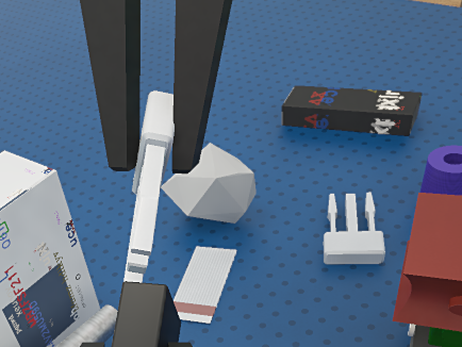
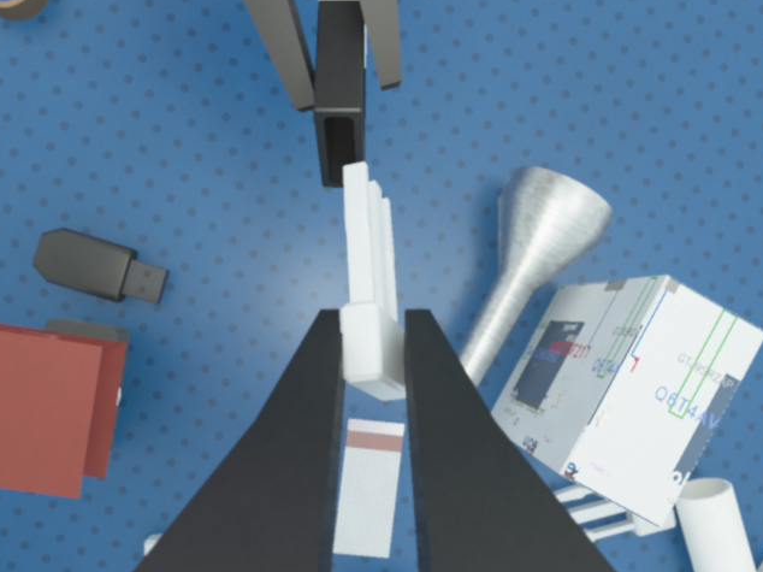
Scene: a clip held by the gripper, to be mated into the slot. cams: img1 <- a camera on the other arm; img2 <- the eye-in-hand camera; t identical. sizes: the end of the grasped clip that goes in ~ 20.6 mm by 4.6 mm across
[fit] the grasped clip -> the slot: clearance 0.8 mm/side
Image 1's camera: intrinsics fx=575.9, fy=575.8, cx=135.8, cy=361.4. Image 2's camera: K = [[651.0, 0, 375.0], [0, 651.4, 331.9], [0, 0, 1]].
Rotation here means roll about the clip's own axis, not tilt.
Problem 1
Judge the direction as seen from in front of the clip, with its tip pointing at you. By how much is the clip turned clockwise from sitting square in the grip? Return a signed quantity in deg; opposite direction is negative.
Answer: 17

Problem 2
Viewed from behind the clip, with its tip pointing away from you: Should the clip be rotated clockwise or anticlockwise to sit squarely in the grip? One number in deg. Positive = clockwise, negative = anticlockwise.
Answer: 17

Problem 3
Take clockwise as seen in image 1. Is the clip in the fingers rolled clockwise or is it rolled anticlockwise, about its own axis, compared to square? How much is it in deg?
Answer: clockwise, 17 deg

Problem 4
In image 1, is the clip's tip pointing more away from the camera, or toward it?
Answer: toward

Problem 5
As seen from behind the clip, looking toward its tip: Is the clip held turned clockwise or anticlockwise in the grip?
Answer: anticlockwise
